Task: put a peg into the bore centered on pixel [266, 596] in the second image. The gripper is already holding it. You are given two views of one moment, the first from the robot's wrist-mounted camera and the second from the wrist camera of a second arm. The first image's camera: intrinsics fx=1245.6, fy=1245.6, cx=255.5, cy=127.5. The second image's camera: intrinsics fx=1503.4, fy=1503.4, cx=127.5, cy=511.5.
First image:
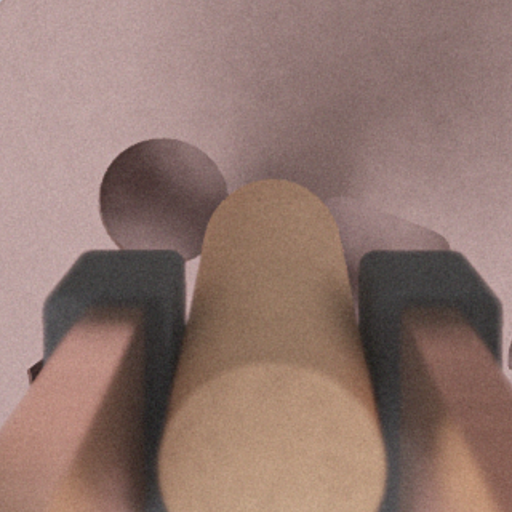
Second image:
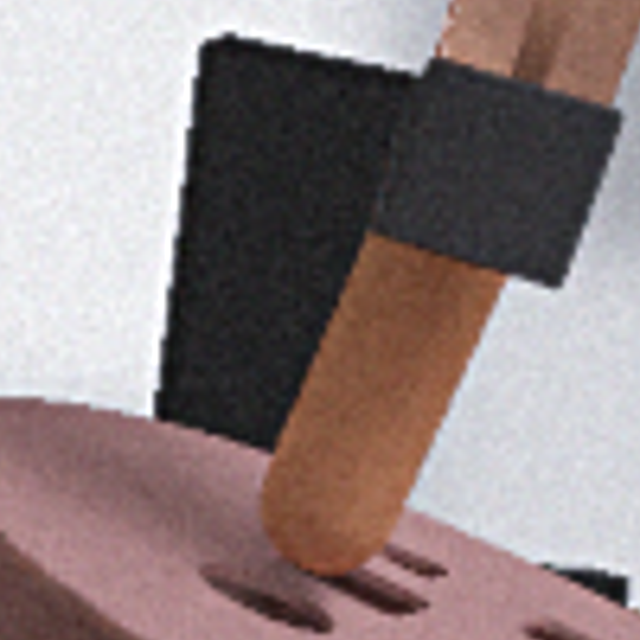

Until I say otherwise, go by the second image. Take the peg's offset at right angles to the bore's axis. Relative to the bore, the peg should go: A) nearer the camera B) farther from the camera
A
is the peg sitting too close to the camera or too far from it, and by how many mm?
too far from the camera, 14.8 mm
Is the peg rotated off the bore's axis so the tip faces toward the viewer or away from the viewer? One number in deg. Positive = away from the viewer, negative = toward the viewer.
0
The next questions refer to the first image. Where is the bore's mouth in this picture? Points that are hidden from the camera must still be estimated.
(163, 202)
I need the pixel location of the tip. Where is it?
(272, 230)
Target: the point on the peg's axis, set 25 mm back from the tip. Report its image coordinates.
(272, 287)
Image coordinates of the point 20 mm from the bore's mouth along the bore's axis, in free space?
(148, 242)
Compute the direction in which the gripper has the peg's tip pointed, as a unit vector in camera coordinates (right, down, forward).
[0.01, -0.18, 0.98]
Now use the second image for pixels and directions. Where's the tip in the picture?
(301, 564)
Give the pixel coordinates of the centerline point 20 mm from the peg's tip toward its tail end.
(366, 418)
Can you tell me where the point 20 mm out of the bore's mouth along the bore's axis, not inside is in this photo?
(335, 439)
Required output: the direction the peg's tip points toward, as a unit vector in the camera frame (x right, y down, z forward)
[-0.37, 0.90, 0.23]
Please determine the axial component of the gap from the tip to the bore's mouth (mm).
1.9
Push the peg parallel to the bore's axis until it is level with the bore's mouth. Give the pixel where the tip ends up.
(295, 578)
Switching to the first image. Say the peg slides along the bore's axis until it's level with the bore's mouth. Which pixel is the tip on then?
(272, 226)
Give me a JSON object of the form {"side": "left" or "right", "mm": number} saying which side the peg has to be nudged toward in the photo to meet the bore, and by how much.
{"side": "left", "mm": 14.6}
